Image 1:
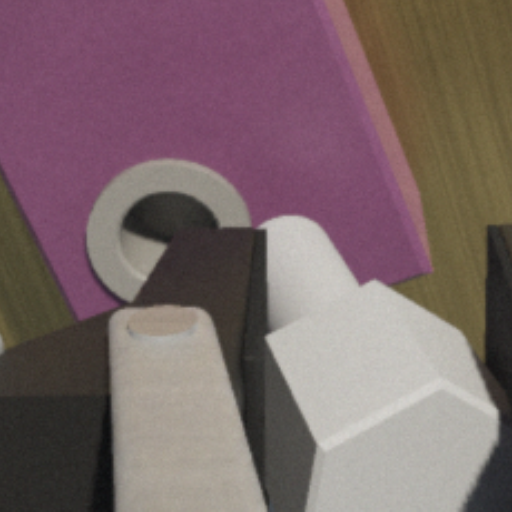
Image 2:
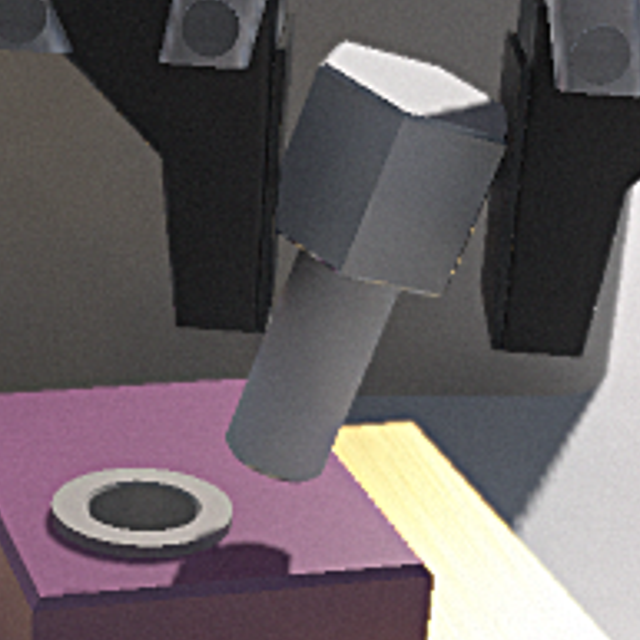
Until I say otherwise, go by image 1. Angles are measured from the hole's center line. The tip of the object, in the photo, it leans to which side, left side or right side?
left
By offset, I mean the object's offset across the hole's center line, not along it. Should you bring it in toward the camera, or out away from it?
Out away from it
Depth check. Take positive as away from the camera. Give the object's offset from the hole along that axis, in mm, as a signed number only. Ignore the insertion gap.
-2.4
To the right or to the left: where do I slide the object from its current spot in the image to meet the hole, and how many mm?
To the left, 11.2 mm
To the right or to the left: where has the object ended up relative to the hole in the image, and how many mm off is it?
To the right, 11.2 mm
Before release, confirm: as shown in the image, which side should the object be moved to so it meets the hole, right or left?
Left
